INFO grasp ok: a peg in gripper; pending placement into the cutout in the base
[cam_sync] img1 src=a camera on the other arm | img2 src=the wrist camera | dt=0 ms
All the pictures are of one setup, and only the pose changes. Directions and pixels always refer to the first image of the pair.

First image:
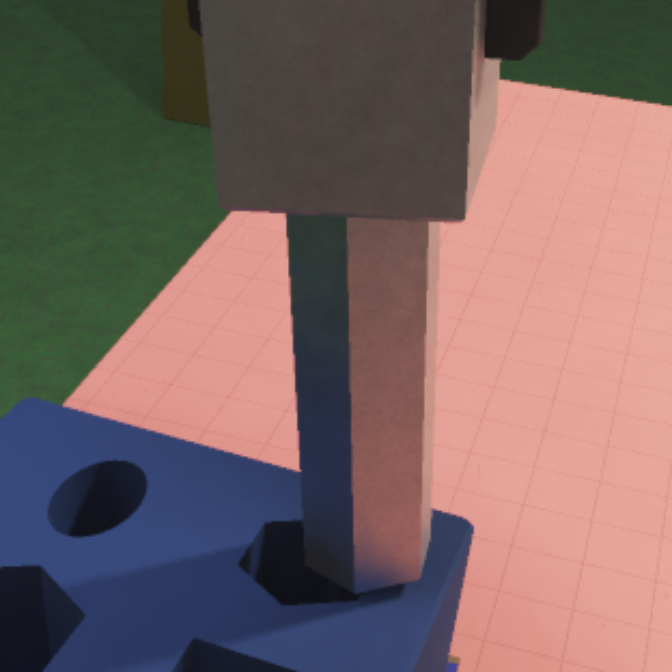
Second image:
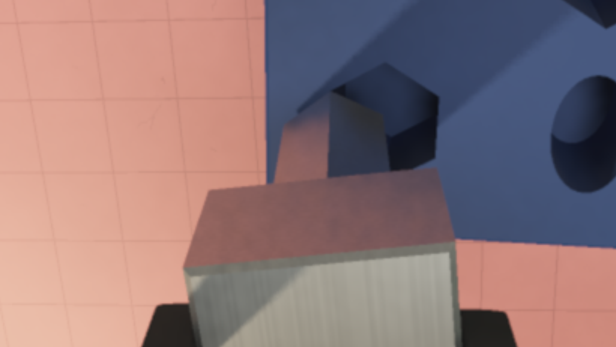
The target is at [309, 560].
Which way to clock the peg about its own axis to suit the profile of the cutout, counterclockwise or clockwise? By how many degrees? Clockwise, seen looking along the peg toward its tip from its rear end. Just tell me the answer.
Clockwise, 7°

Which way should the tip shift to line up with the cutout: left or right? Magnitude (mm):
Left, 11 mm

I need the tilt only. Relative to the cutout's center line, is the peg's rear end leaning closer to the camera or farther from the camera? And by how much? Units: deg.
Farther, 1°
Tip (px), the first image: [368, 550]

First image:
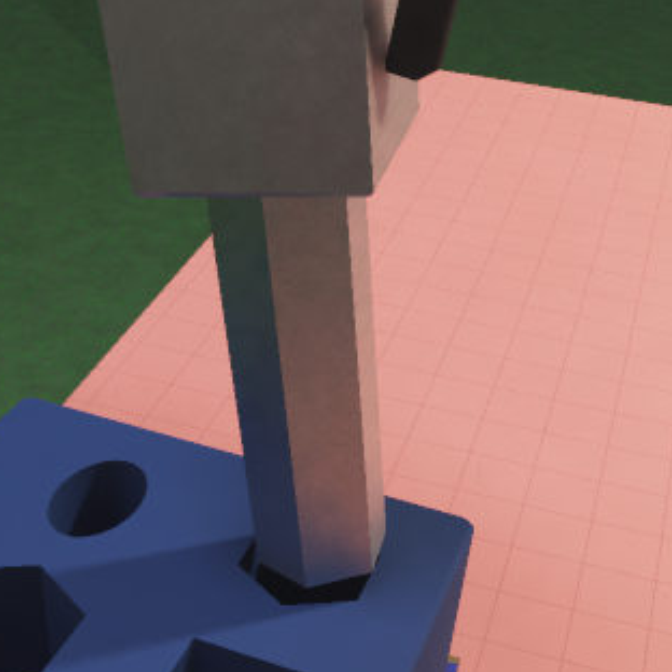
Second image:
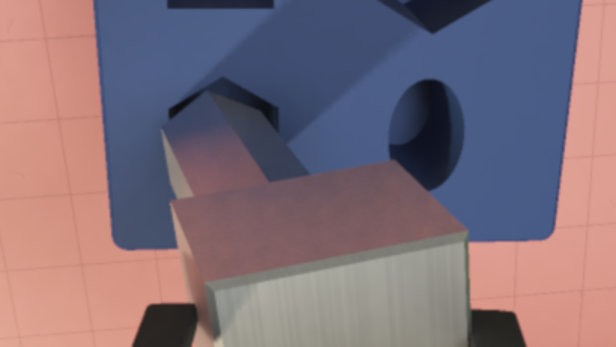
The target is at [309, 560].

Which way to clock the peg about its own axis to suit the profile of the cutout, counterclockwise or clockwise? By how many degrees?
Clockwise, 7°

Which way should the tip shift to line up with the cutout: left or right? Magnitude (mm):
Left, 2 mm

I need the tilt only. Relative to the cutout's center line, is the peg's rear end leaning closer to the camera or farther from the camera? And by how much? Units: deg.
Farther, 3°
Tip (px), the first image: [322, 546]

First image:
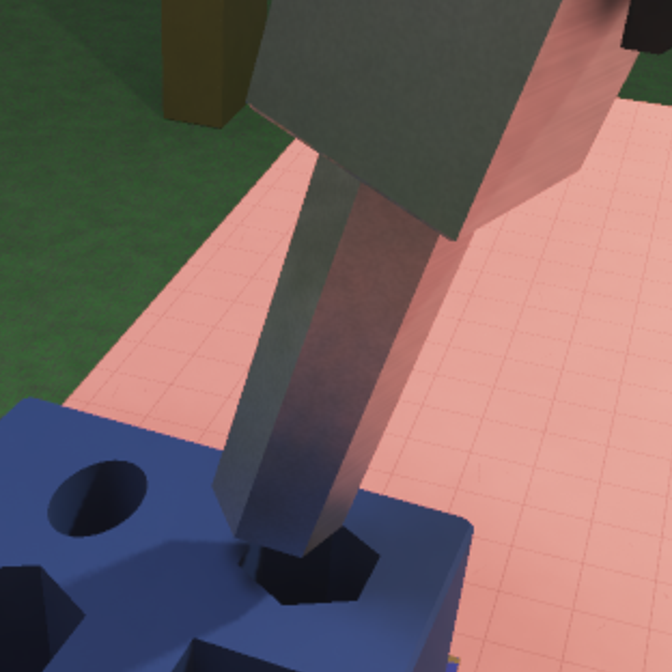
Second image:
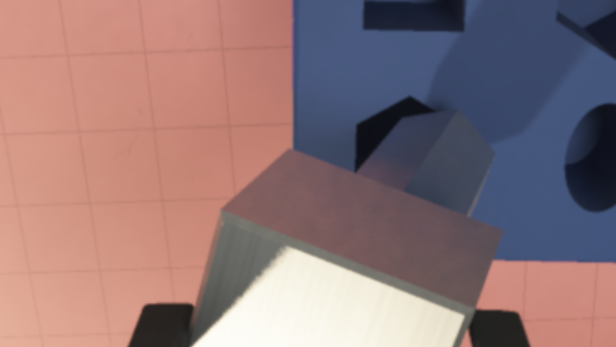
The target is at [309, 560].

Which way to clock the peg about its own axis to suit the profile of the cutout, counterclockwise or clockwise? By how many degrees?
Counterclockwise, 16°

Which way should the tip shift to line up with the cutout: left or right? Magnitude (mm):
Right, 7 mm

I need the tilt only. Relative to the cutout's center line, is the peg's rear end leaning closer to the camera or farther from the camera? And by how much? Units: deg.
Closer, 6°
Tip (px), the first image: [277, 506]

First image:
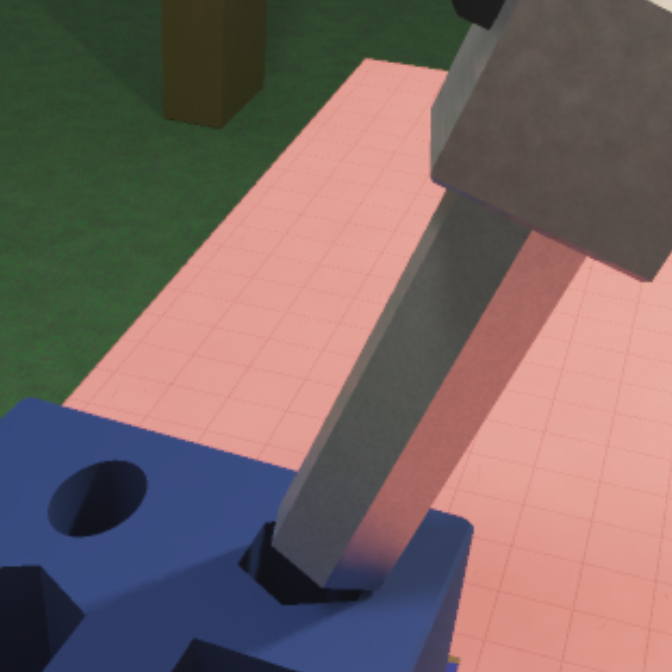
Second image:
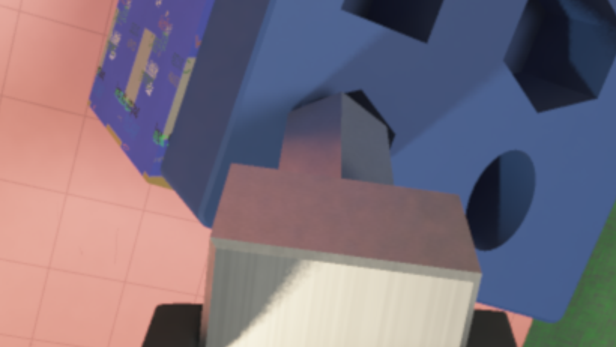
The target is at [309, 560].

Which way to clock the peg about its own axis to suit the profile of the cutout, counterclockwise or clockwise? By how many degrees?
Clockwise, 14°

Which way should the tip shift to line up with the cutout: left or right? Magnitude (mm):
Left, 3 mm

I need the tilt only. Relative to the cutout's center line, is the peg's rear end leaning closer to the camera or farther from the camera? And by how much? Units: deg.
Farther, 4°
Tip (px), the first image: [328, 548]

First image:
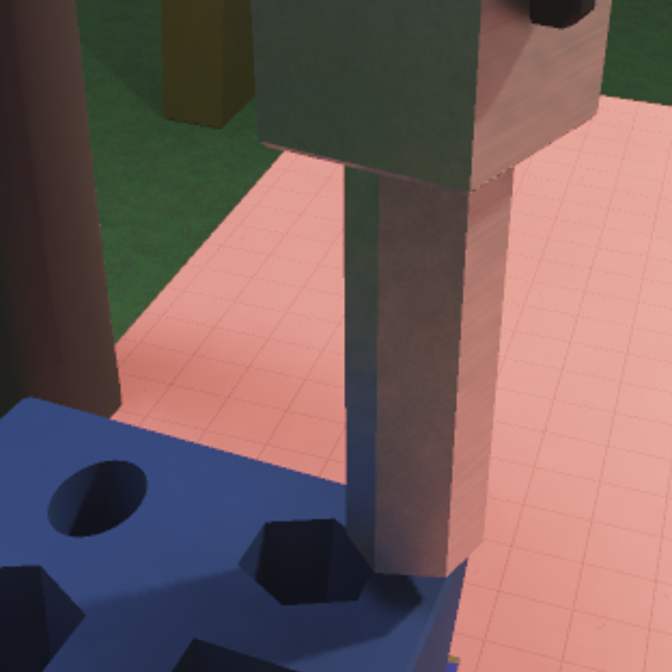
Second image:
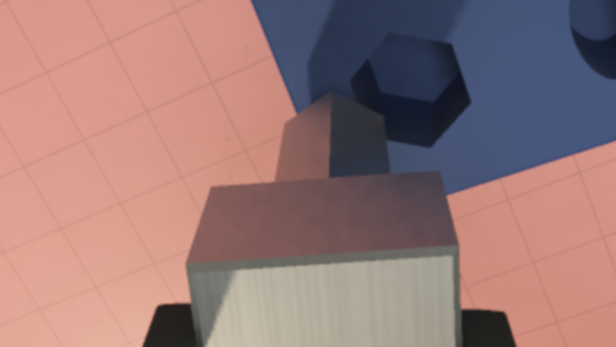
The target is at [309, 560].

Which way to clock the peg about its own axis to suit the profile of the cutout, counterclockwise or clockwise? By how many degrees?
Counterclockwise, 17°

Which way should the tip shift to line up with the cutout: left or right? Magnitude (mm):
Left, 19 mm

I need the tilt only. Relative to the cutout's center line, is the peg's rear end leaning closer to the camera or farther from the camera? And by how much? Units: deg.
Farther, 2°
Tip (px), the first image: [414, 537]

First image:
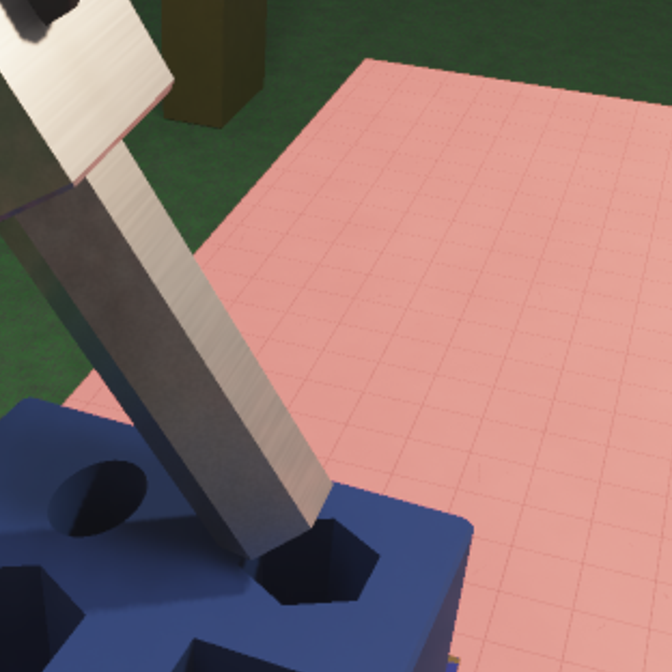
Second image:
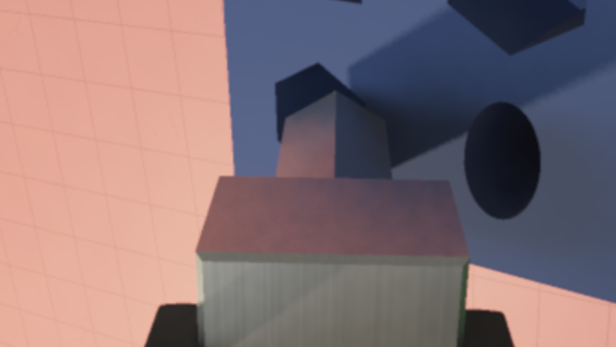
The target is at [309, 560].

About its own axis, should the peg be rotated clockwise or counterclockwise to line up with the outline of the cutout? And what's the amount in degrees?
0°

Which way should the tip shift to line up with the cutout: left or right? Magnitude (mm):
Right, 7 mm

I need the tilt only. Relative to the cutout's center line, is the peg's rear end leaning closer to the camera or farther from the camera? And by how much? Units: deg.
Farther, 5°
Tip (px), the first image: [275, 515]
